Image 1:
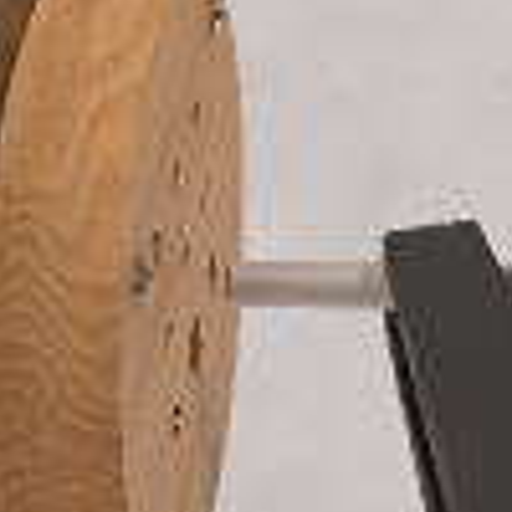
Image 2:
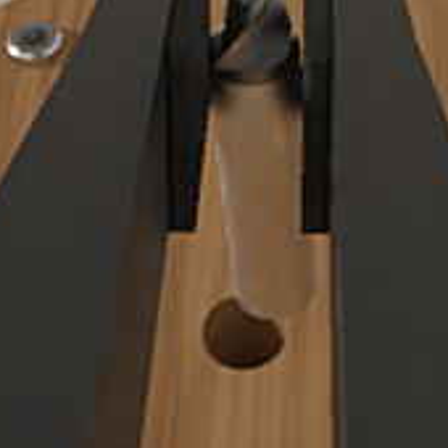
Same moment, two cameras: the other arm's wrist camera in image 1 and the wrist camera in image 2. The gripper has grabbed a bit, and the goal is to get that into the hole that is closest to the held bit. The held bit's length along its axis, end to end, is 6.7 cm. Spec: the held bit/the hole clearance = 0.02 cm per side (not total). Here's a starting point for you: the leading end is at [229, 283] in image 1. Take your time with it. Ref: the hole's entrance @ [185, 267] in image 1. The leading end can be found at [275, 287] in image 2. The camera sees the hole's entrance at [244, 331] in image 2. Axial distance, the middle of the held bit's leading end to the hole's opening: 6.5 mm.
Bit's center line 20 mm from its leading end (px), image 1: [361, 285]
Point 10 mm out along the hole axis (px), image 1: [251, 270]
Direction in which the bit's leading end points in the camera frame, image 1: [-0.97, 0.01, 0.24]
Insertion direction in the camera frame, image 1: [-0.98, -0.03, 0.20]
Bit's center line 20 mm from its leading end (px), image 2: [261, 134]
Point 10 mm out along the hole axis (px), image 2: [243, 262]
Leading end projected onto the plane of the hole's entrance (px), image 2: [275, 332]
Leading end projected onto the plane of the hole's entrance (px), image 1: [187, 281]

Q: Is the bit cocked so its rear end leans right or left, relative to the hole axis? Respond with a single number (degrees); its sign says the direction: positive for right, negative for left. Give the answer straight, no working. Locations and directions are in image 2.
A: -3

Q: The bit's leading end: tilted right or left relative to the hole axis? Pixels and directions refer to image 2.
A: Right

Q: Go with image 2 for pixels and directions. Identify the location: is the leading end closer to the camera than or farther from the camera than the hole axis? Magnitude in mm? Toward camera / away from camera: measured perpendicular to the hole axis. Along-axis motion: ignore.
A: 0 mm
